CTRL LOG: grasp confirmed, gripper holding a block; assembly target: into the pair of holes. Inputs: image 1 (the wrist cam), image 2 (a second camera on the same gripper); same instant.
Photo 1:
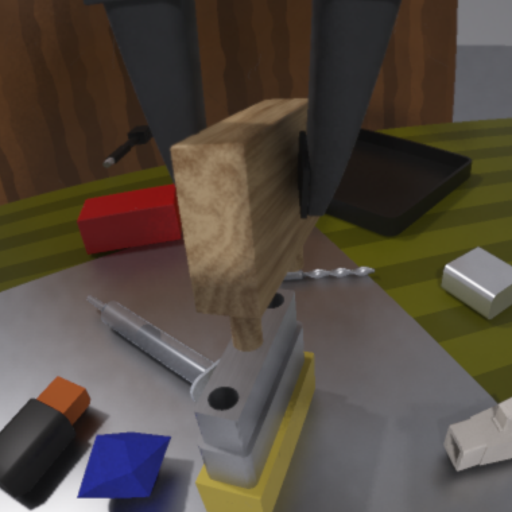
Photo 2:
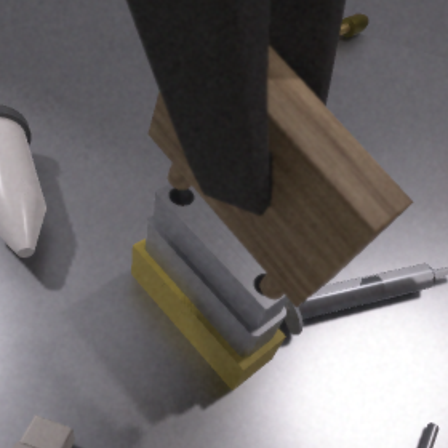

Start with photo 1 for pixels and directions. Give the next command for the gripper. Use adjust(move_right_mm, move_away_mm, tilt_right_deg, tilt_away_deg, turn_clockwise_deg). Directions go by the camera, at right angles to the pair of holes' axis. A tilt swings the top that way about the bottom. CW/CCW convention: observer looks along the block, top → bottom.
adjust(-8.5, -2.2, -1, -9, 2)
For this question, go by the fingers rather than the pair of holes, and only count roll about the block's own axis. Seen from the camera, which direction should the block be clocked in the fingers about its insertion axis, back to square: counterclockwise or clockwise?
counterclockwise
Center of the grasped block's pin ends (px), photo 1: (272, 301)
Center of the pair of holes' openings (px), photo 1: (249, 344)
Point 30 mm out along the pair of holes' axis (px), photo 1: (237, 264)
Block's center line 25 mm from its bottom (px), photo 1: (266, 221)
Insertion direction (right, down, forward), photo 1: [0.09, 0.77, 0.63]
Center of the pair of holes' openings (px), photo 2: (222, 239)
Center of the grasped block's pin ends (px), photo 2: (224, 233)
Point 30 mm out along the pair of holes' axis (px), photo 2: (240, 177)
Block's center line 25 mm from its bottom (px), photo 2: (252, 185)
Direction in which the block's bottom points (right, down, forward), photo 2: [-0.37, 0.45, 0.81]
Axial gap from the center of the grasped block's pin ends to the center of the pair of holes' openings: 0.0141 m
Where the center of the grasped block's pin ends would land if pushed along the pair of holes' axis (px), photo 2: (217, 259)
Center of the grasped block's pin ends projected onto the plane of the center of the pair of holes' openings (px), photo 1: (276, 336)
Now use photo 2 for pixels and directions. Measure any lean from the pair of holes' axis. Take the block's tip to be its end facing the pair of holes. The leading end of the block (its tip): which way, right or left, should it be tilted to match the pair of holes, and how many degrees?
Right, 8°
